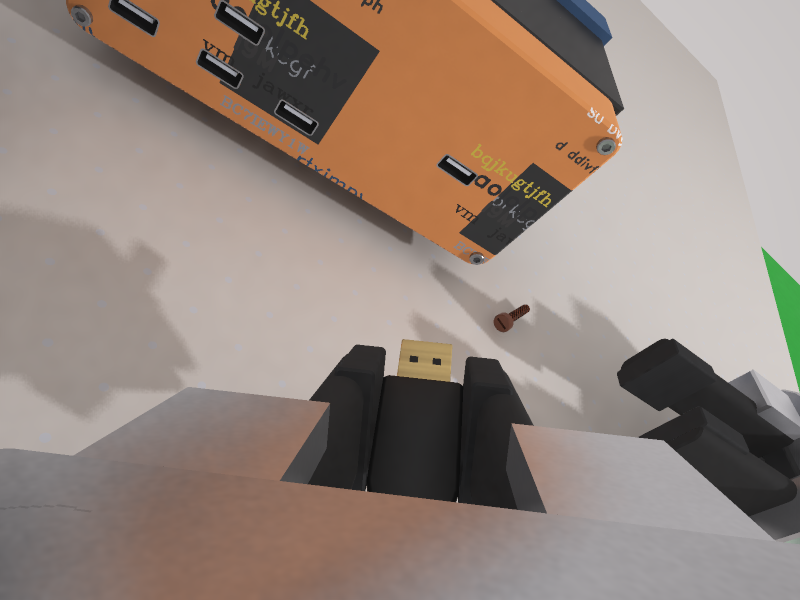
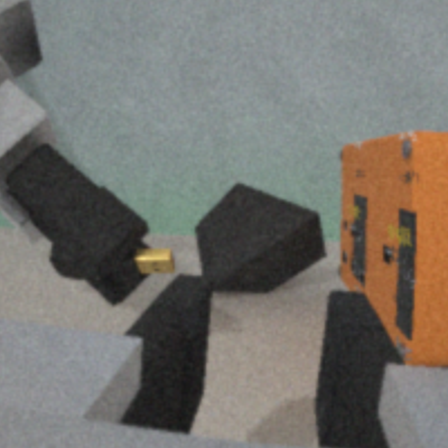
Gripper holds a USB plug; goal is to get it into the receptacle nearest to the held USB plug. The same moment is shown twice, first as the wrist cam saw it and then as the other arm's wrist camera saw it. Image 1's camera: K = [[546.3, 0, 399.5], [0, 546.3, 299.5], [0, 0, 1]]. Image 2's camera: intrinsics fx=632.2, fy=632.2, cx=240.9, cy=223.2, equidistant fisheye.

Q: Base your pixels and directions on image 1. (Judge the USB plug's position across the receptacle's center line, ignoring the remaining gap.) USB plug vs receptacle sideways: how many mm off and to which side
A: 4 mm, left
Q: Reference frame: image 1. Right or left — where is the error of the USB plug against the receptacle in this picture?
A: Left
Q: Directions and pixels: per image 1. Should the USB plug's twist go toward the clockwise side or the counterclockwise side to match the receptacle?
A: clockwise
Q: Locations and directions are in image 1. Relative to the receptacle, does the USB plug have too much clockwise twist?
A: No.
